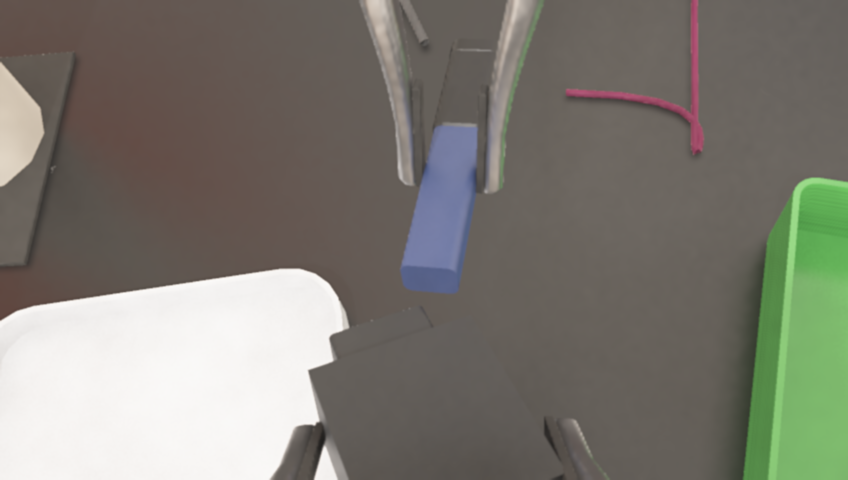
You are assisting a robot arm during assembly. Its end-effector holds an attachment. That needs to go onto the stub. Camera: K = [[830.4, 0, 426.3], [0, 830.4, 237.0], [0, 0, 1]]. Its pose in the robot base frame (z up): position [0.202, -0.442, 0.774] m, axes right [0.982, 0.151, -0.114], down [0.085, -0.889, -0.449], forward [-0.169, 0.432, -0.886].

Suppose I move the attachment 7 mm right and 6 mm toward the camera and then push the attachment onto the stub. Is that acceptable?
Not yet. Swing the attachment's tail end 29.5 deg left and 16.4 deg away from the camera, pivoting on its leading end. Twist it 3.7 deg counterclockwise, as seen from its tail end. Then make that move, and push it straight on.
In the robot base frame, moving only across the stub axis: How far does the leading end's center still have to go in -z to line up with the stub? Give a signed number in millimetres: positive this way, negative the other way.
-4
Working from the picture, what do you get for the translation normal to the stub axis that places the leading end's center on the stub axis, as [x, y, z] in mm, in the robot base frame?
[8.6, 1.0, 4.4]
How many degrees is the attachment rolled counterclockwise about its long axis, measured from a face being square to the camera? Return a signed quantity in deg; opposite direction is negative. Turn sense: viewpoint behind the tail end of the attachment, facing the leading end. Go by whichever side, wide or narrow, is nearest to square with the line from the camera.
-11.5
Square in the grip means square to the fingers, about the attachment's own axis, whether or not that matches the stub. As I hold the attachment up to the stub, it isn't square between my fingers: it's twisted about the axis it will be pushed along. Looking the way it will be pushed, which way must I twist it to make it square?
Clockwise
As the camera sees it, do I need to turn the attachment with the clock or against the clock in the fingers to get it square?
with
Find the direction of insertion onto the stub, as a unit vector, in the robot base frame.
[0.00, 0.98, -0.22]
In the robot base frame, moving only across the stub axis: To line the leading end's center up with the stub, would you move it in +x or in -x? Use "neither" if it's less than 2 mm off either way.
+x
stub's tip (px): (429, 279)
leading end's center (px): (379, 346)
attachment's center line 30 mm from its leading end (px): (432, 457)
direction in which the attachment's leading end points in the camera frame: [-0.37, -0.60, 0.71]
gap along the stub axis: 15 mm
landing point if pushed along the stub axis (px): (393, 288)
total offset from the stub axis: 10 mm
